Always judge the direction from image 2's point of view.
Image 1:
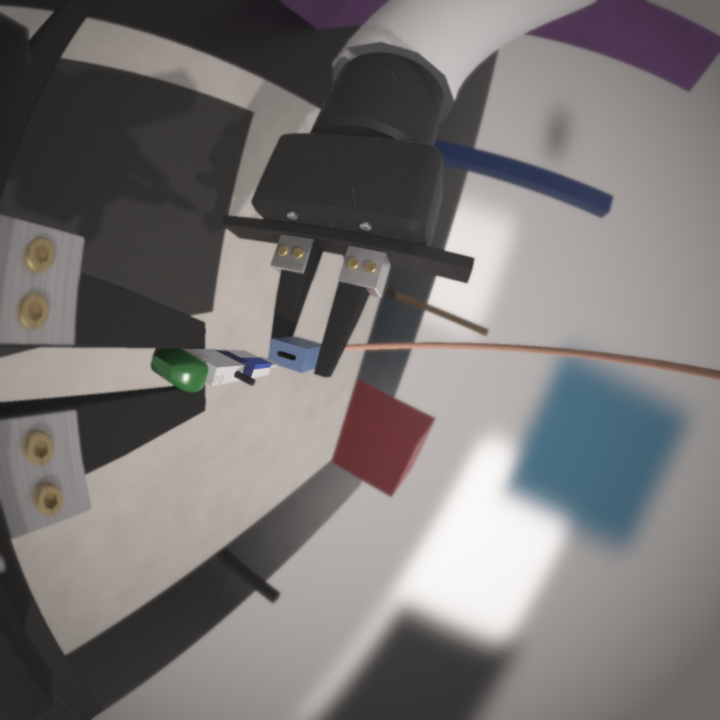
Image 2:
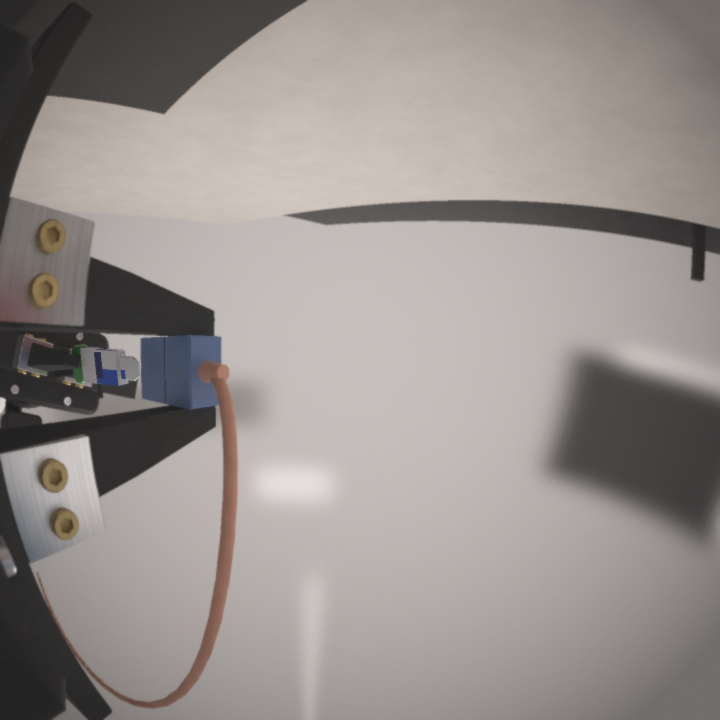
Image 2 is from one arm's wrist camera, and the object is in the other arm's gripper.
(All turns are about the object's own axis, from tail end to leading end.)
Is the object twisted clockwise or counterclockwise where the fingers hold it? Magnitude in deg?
Counterclockwise, 21°
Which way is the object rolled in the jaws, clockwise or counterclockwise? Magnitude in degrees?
Counterclockwise, 21°
